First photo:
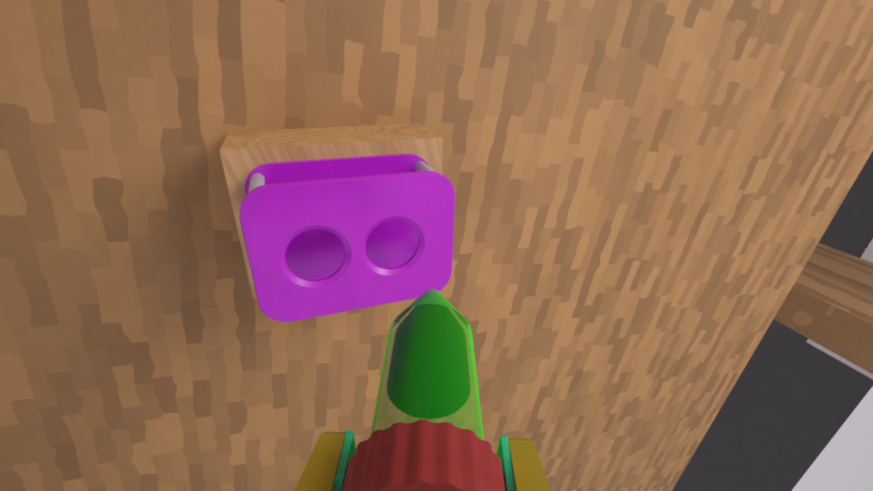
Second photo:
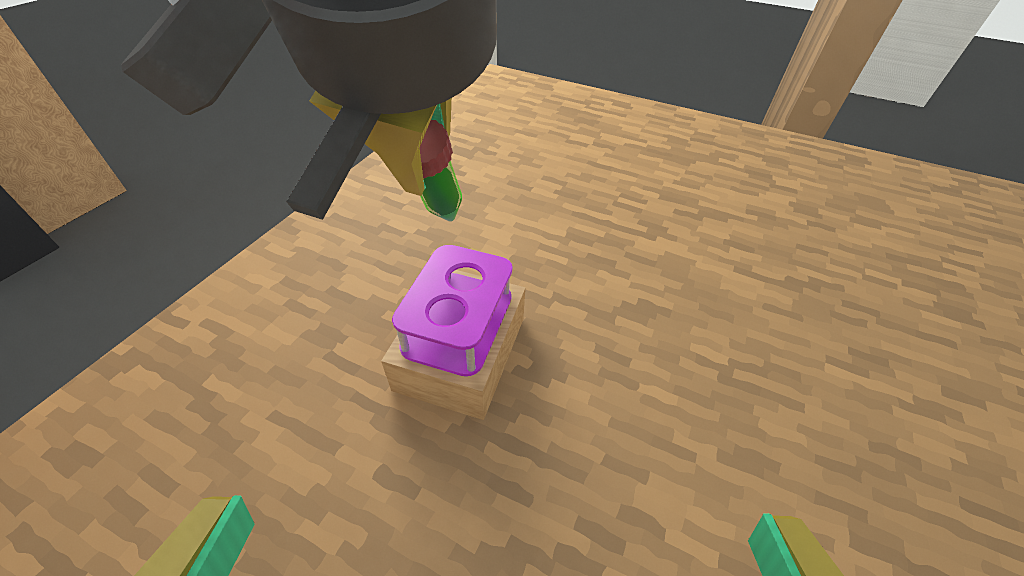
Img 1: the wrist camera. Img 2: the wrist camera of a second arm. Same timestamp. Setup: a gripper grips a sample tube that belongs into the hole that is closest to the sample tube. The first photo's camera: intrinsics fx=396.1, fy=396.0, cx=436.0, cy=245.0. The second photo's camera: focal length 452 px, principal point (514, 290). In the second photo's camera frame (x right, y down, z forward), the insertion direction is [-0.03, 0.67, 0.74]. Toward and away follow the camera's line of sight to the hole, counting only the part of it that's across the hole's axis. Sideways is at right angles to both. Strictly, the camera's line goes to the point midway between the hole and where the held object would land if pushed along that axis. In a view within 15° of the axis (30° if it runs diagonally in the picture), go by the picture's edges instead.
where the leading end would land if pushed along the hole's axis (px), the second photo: (456, 274)
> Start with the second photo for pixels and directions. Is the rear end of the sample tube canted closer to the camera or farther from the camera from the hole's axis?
closer
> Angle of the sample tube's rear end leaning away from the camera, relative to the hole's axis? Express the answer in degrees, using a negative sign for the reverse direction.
-18
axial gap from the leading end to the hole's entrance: 45.9 mm
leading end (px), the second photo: (450, 217)
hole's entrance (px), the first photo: (393, 246)
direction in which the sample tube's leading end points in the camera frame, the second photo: [0.09, 0.39, 0.92]
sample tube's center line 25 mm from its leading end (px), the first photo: (429, 357)
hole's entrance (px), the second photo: (465, 276)
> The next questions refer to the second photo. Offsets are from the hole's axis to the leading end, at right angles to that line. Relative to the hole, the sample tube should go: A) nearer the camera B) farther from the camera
A
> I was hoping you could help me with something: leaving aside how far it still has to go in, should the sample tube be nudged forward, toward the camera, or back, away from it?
forward
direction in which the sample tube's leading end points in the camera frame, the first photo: [0.01, -0.44, 0.90]
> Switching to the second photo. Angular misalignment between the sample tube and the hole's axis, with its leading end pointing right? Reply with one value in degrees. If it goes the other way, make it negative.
9
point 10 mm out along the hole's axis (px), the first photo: (400, 258)
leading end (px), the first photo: (432, 296)
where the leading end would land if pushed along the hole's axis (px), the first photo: (392, 232)
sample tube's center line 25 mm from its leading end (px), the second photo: (439, 191)
